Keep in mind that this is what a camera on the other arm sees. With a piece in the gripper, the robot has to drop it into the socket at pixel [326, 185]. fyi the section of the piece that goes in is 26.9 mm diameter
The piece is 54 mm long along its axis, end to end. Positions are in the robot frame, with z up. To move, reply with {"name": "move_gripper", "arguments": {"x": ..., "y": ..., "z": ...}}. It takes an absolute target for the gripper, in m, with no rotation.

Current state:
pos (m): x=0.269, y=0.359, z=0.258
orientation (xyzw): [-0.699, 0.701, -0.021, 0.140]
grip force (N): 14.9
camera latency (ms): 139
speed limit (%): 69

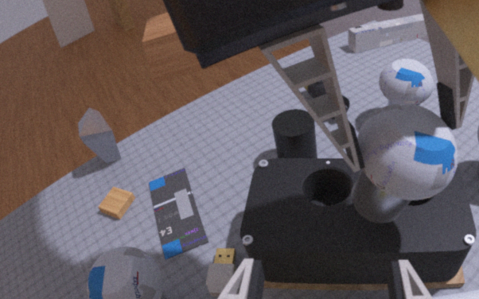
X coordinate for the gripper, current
0.269

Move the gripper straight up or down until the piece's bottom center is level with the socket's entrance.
{"name": "move_gripper", "arguments": {"x": 0.269, "y": 0.359, "z": 0.246}}

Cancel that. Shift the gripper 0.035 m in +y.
{"name": "move_gripper", "arguments": {"x": 0.269, "y": 0.394, "z": 0.258}}
